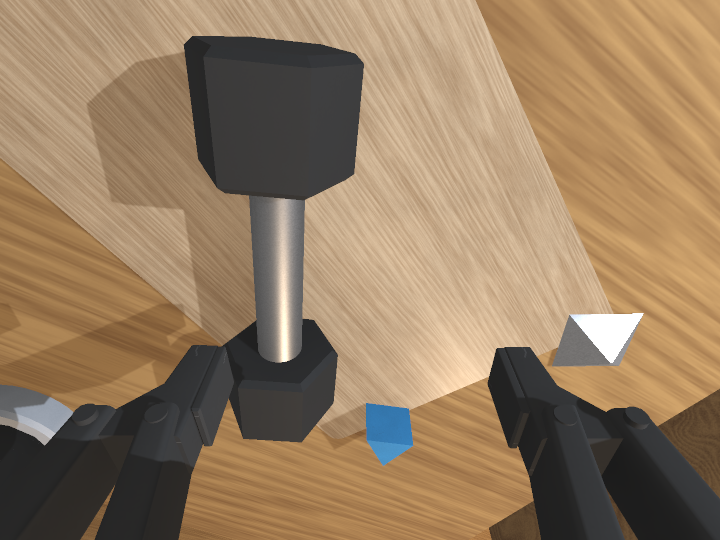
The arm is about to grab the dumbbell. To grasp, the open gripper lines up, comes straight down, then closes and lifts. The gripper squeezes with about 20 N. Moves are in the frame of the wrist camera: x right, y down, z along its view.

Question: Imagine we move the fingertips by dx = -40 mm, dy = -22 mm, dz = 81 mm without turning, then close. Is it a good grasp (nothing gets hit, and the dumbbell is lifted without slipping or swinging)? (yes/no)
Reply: no

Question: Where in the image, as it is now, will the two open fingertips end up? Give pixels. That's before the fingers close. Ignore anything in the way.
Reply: (201, 278) and (350, 279)

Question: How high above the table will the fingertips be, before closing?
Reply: 35 mm
